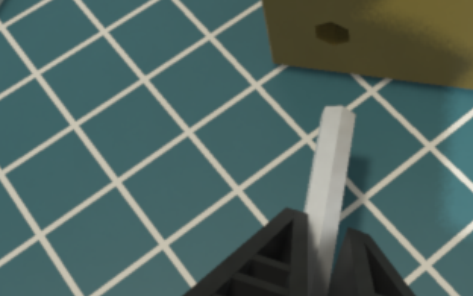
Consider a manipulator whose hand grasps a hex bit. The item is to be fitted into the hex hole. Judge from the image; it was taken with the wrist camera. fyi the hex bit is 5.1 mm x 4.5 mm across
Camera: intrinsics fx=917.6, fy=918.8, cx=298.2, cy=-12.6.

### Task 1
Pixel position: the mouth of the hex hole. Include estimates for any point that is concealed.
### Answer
(332, 33)

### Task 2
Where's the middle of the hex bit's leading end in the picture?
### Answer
(338, 113)

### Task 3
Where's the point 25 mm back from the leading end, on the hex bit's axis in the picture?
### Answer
(309, 284)

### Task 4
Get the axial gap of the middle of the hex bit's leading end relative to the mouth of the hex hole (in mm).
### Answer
14 mm

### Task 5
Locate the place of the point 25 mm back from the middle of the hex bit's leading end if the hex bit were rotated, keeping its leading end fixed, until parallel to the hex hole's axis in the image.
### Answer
(301, 281)

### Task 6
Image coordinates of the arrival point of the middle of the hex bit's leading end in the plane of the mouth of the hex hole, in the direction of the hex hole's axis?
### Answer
(355, 35)

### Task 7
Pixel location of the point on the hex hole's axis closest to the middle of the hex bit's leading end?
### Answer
(313, 110)

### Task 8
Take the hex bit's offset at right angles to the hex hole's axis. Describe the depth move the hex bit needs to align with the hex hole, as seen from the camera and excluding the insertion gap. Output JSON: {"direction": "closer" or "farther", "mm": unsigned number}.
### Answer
{"direction": "farther", "mm": 1}

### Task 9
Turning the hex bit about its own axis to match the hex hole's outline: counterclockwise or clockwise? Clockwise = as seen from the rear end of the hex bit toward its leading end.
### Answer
counterclockwise

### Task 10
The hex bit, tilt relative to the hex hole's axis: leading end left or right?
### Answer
left

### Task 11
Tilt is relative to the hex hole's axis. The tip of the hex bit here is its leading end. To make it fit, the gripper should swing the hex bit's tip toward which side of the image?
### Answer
Right
